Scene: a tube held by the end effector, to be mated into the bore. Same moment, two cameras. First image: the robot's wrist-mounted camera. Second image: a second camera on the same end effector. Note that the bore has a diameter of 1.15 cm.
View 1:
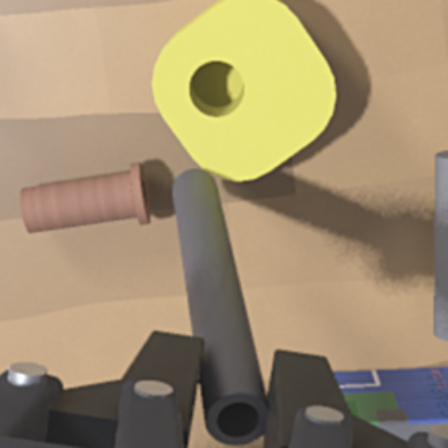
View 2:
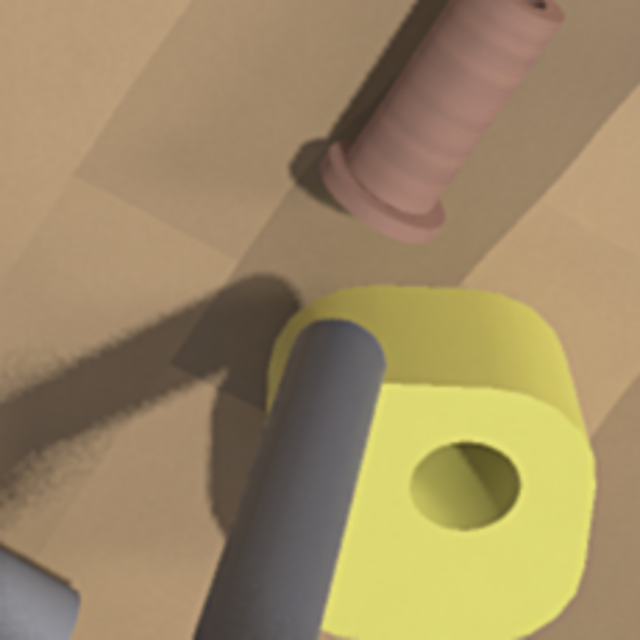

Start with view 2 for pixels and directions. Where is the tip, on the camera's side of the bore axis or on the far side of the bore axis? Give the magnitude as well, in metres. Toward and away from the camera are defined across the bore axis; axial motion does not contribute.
0.018 m to the camera's side
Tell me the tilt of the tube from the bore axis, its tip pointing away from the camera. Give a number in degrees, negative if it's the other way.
3
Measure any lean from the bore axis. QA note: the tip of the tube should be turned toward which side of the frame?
Left
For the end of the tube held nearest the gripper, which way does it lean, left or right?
left
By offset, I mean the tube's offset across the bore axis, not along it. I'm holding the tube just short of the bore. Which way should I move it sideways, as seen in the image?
Right.
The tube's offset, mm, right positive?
-11 mm
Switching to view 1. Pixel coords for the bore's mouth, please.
(216, 89)
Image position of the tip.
(195, 189)
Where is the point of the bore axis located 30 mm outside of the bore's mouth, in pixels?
(214, 110)
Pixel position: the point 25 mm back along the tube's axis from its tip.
(204, 240)
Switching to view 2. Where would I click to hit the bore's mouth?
(465, 486)
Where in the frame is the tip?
(338, 359)
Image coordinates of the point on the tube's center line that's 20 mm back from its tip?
(302, 480)
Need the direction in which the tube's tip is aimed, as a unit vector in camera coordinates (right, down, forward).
[0.26, -0.35, 0.90]
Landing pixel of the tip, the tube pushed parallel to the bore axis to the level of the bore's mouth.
(337, 353)
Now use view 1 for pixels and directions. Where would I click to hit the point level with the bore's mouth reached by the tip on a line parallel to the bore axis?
(195, 188)
